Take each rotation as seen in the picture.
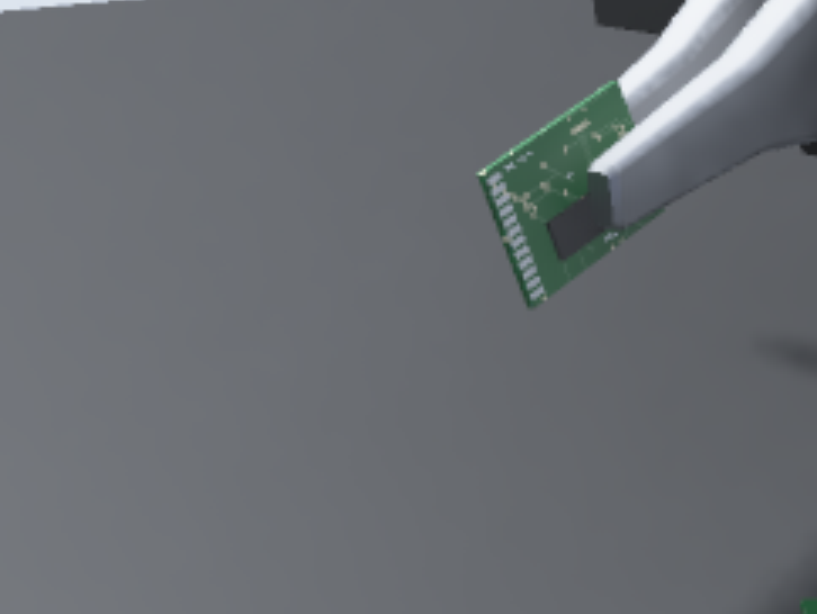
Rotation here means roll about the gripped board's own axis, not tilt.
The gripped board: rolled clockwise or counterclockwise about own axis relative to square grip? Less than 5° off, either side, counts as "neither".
counterclockwise
